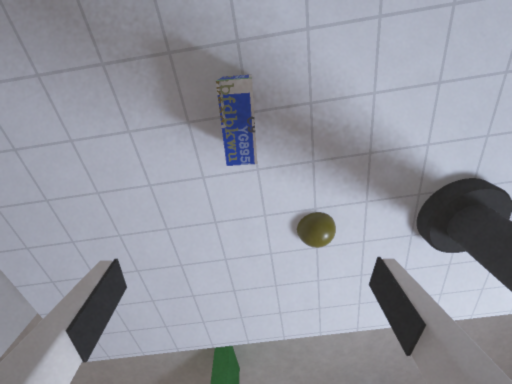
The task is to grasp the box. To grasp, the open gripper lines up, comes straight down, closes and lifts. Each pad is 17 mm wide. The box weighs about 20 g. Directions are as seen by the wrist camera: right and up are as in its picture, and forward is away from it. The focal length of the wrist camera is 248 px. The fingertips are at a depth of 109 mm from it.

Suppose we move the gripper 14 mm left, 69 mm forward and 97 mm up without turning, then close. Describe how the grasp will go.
It's held firmly, and lifts cleanly.

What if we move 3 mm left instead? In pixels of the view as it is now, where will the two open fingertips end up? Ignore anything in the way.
(116, 272) and (365, 270)

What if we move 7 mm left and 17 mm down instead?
(107, 311) and (356, 308)
